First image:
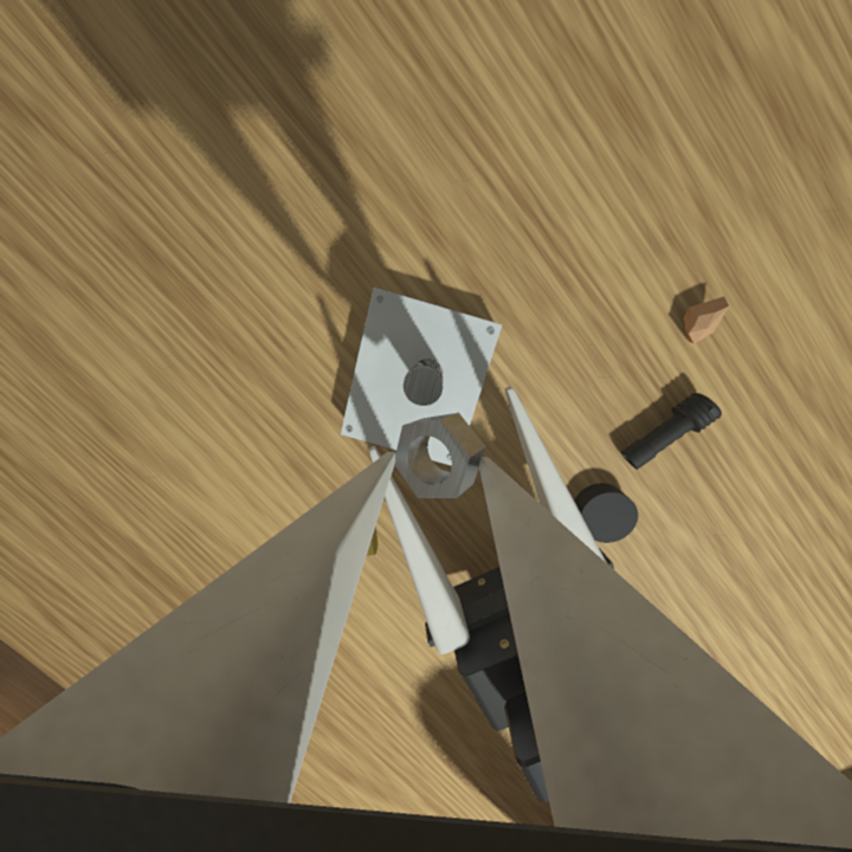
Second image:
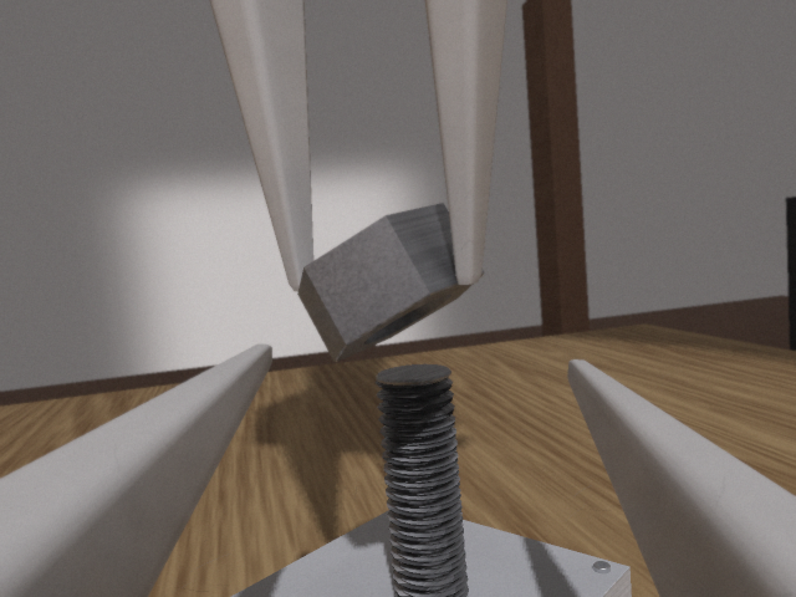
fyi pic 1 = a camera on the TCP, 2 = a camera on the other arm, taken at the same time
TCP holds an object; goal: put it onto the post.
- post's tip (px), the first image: [422, 386]
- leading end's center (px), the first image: [447, 450]
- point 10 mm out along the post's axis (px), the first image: [421, 389]
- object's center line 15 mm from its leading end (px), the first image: [431, 459]
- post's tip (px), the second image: [413, 371]
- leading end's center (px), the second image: [407, 319]
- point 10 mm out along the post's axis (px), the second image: [410, 332]
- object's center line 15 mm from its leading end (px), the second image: [373, 257]
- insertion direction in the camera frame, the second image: [0.08, 0.99, 0.09]
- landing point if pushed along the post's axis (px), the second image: [414, 400]
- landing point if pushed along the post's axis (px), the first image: [447, 439]
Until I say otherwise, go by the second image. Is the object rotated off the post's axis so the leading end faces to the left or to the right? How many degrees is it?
right, 24.6°
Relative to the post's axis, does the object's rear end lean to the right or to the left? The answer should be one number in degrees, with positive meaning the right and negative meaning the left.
-24.6
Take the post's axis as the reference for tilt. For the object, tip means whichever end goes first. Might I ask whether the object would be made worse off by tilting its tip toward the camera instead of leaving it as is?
Yes
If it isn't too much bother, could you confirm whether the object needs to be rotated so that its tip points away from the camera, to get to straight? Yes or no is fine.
Yes
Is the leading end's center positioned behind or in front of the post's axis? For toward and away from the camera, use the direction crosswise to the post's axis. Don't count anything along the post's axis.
in front
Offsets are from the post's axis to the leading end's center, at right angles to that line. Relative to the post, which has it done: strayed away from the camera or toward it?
toward
